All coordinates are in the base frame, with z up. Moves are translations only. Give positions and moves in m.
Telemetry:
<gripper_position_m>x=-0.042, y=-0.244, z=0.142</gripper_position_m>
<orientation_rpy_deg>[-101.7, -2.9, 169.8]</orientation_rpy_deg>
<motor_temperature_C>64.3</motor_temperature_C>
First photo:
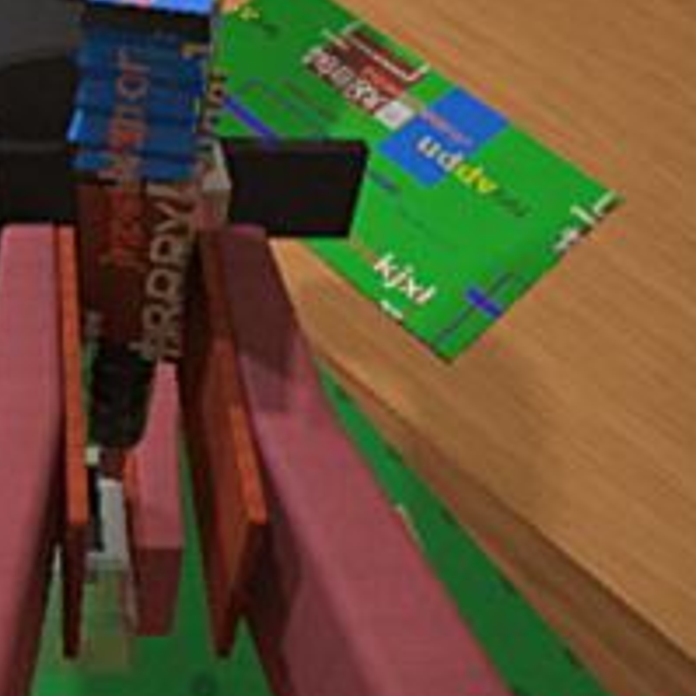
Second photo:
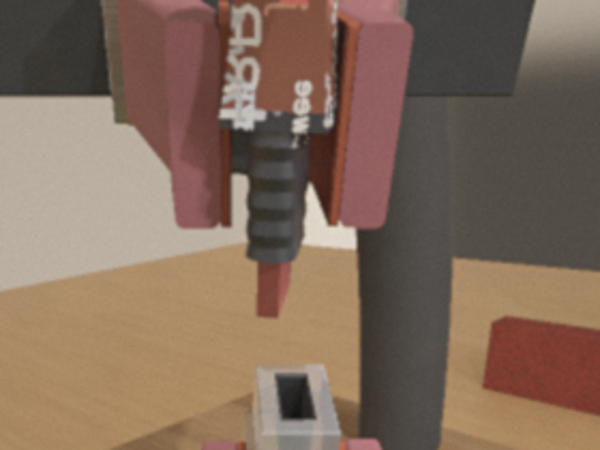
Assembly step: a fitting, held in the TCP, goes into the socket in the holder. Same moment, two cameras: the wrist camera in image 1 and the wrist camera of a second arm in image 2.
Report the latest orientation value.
[-101.7, -2.9, 169.8]
